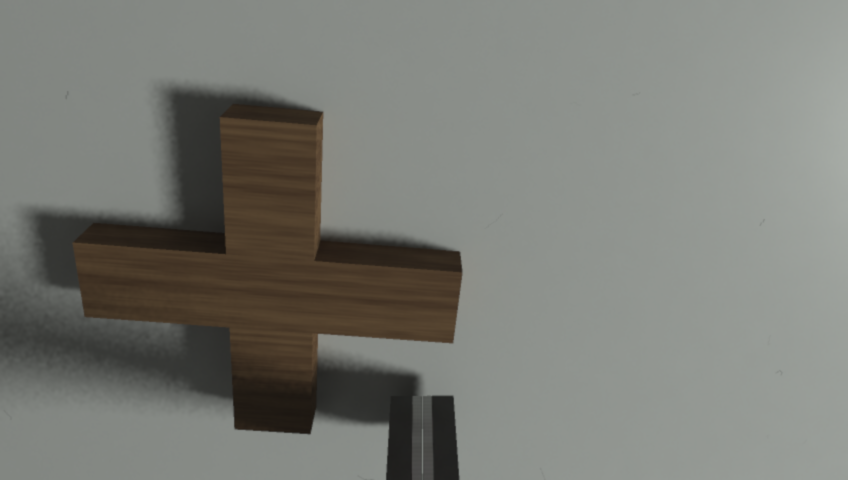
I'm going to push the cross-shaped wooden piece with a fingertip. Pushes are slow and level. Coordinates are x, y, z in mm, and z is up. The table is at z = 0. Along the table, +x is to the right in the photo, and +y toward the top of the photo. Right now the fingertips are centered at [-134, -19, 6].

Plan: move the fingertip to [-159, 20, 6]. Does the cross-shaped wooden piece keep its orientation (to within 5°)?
No

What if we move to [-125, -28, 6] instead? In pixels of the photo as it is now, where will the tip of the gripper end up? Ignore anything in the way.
[453, 444]

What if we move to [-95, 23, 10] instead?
[589, 287]

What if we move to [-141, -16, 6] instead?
[395, 410]
